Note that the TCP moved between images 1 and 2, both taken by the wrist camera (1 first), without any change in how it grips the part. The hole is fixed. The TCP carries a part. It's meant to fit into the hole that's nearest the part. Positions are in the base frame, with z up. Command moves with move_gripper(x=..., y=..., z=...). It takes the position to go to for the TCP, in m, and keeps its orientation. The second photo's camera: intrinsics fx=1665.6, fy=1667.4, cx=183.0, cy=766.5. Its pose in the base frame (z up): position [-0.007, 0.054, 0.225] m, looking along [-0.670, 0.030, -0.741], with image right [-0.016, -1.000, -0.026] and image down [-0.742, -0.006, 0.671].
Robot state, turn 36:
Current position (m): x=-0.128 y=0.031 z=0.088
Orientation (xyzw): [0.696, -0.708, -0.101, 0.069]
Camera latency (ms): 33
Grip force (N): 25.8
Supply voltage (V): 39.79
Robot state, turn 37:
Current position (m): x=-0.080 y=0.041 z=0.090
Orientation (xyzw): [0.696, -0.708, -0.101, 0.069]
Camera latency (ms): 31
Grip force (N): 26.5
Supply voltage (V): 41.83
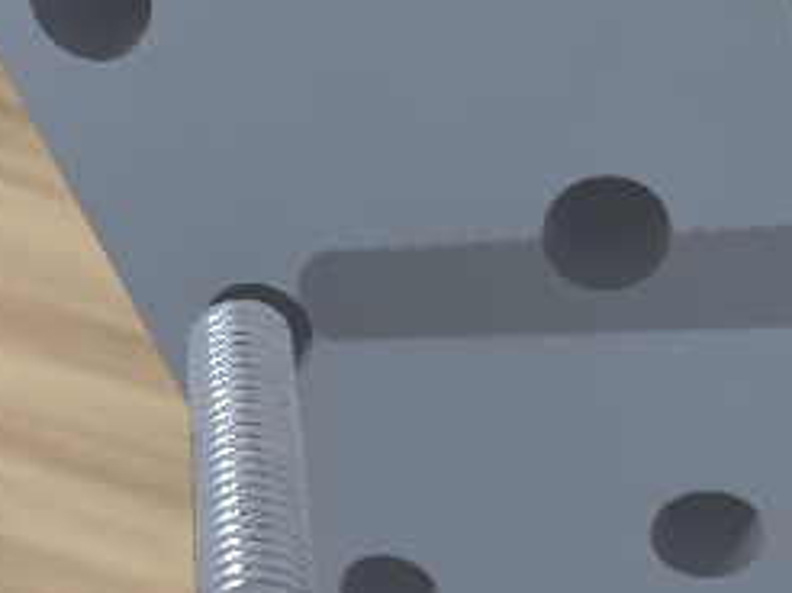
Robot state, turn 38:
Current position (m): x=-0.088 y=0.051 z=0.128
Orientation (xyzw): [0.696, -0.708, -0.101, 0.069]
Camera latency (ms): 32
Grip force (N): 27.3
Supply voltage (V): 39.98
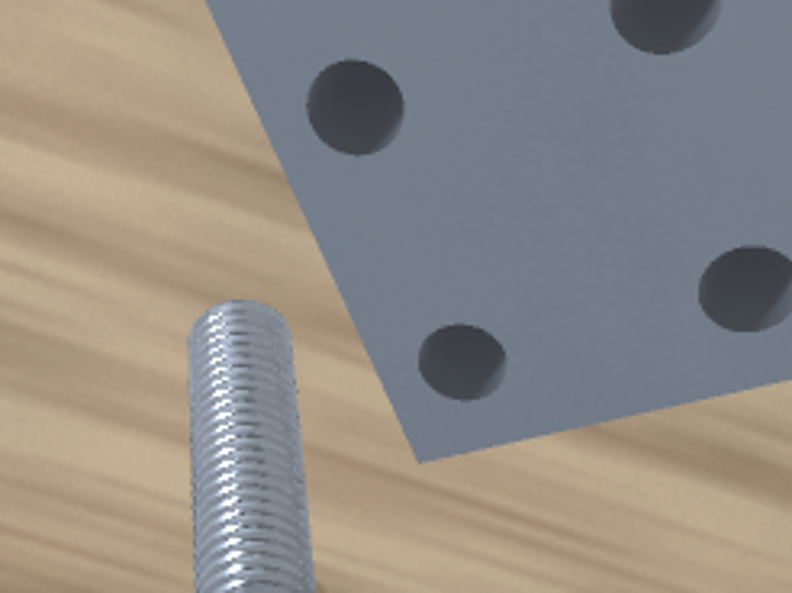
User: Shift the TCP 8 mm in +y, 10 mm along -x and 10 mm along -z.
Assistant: move_gripper(x=-0.098, y=0.059, z=0.118)

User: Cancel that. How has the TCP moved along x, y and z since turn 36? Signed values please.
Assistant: x=0.040 y=0.020 z=0.040
